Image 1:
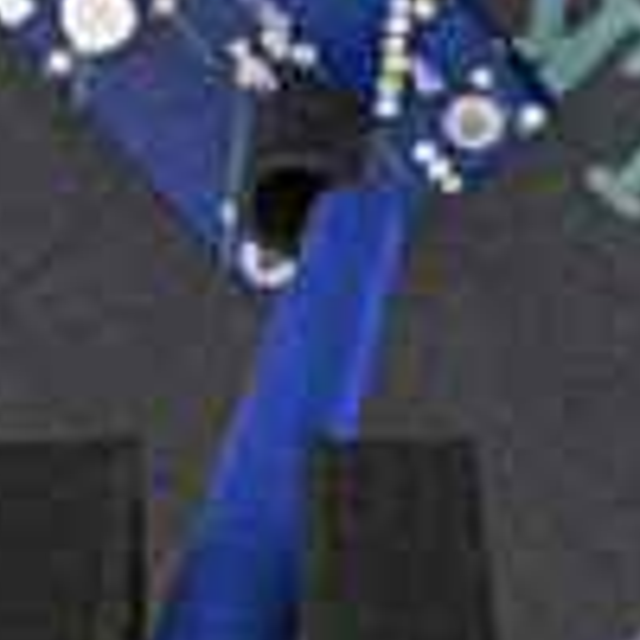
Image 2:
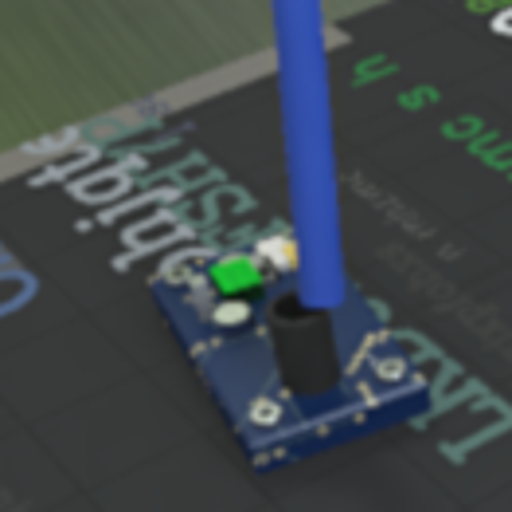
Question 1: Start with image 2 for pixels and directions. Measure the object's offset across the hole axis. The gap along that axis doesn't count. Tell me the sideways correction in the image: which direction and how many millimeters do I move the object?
Left, 5.1 mm
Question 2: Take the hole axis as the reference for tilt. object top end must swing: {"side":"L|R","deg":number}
{"side":"L","deg":6}
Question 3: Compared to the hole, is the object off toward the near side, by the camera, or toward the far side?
Toward the near side, 2.7 mm.
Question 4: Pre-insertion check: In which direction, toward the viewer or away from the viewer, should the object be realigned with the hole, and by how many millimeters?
Away from the viewer, 2.7 mm
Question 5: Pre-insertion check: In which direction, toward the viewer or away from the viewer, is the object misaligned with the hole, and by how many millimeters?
Toward the viewer, 2.7 mm
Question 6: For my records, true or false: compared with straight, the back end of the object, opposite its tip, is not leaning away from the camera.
False
